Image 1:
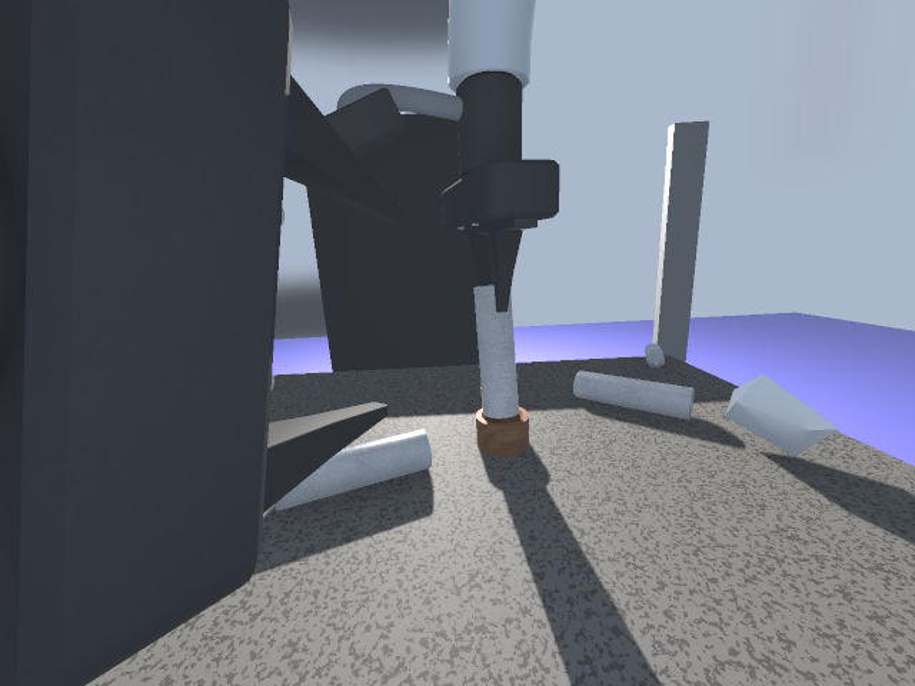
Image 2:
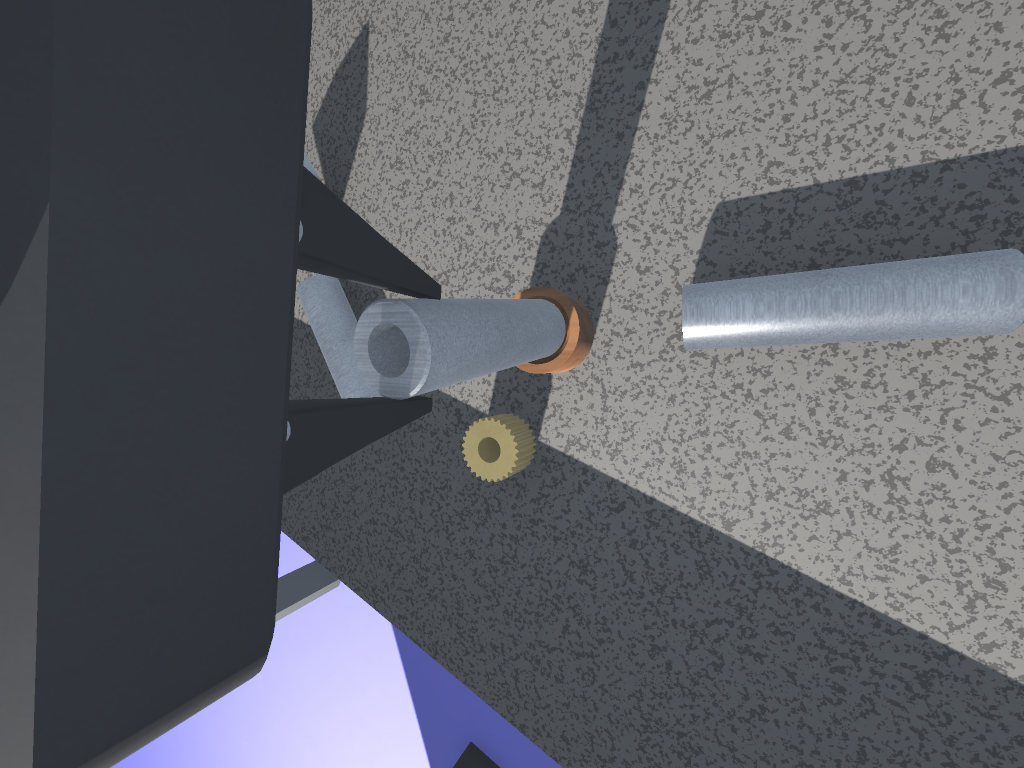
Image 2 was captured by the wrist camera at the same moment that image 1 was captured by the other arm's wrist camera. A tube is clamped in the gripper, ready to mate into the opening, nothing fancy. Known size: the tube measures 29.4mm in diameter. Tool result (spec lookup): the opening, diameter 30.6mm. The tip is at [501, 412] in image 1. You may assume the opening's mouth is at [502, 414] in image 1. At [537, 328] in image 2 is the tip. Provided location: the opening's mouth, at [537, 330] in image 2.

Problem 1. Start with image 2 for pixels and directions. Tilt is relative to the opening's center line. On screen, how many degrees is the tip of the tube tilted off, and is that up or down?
8°, up
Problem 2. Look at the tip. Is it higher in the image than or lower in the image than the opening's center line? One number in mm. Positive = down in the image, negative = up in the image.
-0.7
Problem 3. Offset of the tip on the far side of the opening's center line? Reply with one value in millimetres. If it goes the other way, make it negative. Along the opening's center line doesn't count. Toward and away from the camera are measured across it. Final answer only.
-1.0
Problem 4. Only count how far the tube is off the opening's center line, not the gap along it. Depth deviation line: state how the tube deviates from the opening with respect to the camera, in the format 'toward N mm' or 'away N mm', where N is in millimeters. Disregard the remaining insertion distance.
toward 1.0 mm
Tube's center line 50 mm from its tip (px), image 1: [496, 353]
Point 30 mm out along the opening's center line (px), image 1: [501, 380]
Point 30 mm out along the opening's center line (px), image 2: [510, 325]
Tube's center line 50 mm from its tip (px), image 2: [486, 336]
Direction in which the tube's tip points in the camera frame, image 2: [0.46, -0.17, 0.87]
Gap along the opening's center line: 2.1 mm
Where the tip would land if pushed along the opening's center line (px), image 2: [539, 329]
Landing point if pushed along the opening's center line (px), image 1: [501, 415]
